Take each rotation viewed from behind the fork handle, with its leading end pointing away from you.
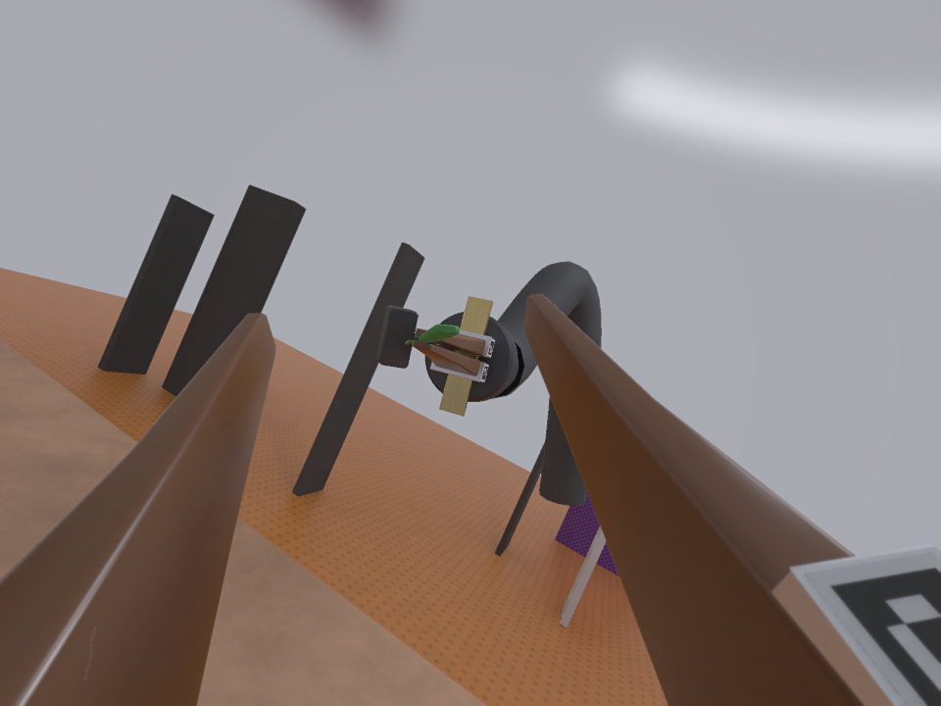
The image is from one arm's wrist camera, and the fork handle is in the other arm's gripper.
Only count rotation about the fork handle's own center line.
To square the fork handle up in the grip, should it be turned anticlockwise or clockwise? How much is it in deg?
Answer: 10° anticlockwise
